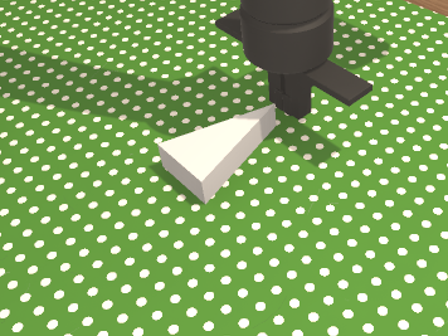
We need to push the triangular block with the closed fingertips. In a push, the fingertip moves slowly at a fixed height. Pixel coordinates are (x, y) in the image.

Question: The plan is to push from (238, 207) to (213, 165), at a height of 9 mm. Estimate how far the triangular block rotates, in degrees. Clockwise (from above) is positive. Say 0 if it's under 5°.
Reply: 25
